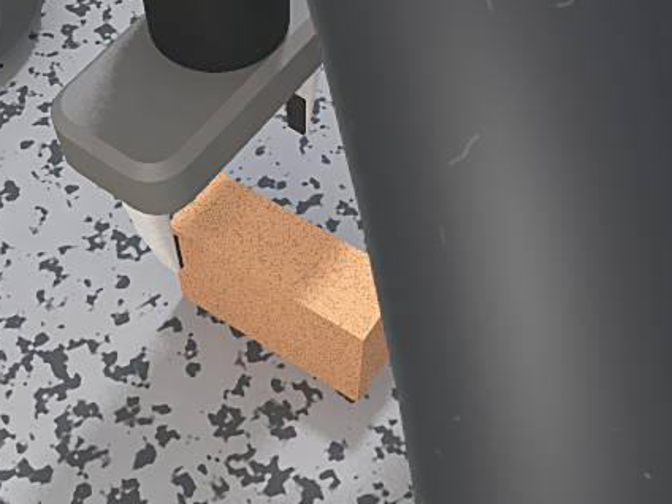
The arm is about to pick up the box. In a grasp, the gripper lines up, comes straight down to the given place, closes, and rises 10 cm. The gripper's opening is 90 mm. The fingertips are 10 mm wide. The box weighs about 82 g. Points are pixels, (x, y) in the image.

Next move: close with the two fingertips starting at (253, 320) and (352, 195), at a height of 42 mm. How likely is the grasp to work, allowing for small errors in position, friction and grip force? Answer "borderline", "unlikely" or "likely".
likely
